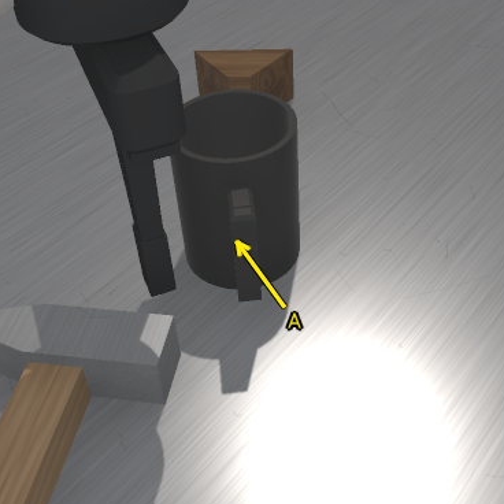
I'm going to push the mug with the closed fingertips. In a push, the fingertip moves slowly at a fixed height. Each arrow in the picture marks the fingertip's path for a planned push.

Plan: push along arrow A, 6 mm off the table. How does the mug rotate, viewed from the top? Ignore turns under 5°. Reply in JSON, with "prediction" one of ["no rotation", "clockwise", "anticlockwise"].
{"prediction": "no rotation"}
